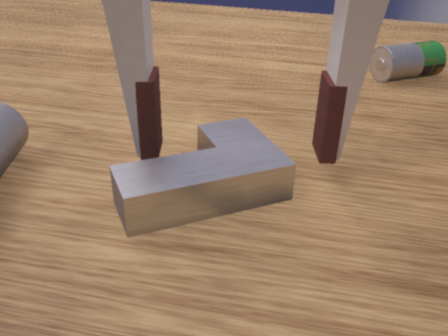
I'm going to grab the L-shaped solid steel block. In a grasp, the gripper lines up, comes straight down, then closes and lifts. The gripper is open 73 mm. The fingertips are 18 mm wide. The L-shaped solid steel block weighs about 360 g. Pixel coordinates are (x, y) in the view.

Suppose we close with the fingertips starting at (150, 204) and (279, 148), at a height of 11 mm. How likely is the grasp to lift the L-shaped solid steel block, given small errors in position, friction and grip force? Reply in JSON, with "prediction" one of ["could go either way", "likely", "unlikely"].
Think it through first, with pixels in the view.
Way in: a finger hits the L-shaped solid steel block at (134, 180).
Answer: {"prediction": "unlikely"}
